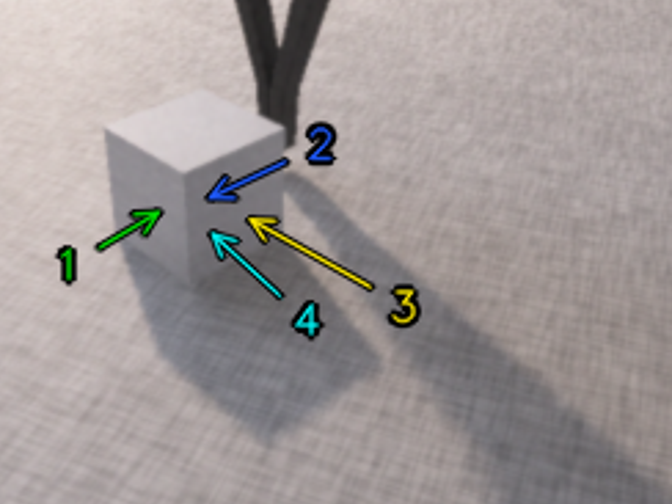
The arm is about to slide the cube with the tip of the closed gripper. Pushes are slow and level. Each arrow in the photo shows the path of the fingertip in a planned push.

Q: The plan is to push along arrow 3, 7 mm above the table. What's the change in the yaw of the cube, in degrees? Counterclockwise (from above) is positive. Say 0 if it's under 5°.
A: 21
